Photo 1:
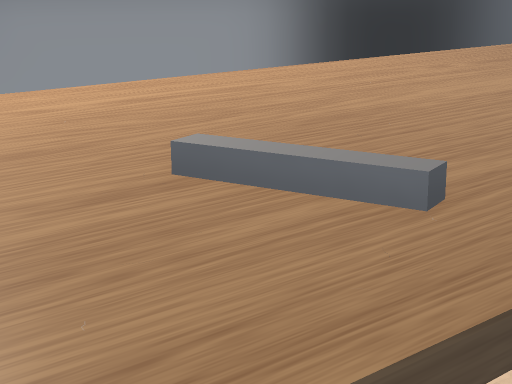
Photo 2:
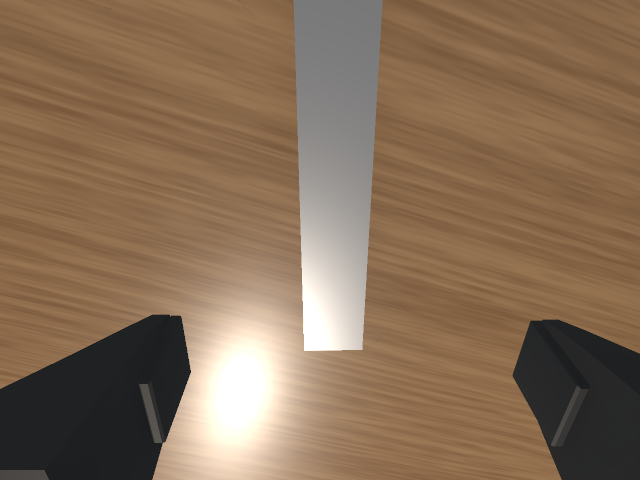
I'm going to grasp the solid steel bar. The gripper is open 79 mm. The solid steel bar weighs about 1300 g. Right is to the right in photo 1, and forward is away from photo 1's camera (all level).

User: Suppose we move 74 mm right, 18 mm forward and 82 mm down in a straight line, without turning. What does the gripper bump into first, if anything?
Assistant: Nothing
